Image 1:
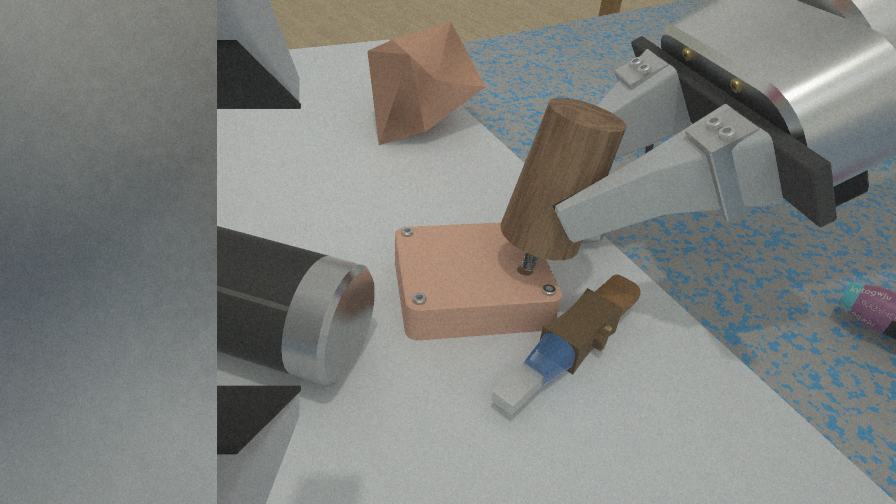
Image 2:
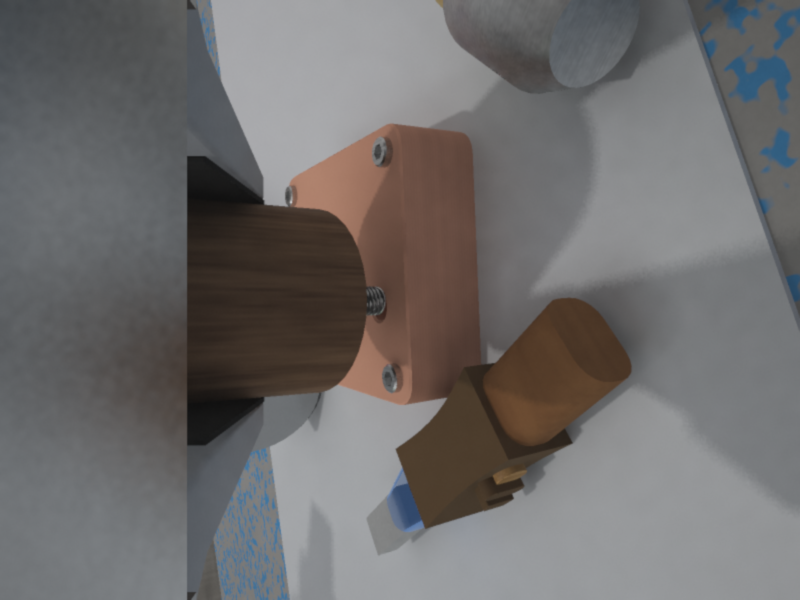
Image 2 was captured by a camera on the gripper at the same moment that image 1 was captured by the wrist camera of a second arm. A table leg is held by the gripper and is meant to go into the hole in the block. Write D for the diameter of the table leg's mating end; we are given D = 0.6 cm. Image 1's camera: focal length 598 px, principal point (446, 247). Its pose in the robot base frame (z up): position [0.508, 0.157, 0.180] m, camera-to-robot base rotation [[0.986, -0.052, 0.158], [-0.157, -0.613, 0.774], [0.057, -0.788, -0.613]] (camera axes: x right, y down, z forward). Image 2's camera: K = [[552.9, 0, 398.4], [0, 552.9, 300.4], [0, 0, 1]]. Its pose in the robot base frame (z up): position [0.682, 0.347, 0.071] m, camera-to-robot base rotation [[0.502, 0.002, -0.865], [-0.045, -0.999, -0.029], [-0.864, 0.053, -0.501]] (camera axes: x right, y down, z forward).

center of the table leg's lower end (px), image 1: (527, 267)
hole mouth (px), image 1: (525, 269)
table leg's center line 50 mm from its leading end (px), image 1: (568, 163)
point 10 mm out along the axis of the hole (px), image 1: (528, 251)
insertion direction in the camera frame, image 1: [-0.06, 0.79, 0.61]
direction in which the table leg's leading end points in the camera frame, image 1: [-0.24, 0.81, 0.53]
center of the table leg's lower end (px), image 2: (377, 300)
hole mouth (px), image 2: (378, 305)
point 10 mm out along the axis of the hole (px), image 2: (333, 308)
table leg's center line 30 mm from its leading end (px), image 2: (240, 300)
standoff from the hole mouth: 0.7 mm
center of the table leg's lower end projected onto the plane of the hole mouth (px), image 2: (380, 300)
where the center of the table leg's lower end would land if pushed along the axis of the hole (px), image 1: (527, 268)
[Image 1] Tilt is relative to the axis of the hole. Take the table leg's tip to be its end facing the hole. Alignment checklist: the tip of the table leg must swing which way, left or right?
right
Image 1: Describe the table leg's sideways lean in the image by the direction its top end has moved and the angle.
Right, 9°
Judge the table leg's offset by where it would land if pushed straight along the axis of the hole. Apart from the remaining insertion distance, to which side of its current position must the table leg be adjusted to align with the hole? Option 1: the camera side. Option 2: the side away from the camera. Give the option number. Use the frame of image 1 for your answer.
1
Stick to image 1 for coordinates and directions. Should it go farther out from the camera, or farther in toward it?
Farther in toward the camera, 1.3 mm.
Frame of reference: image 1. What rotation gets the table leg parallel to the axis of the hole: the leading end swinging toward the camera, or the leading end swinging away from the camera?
away
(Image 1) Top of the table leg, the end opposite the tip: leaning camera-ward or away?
Away
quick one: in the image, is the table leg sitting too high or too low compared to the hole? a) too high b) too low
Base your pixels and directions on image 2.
a
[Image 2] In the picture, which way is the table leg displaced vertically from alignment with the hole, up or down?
Up
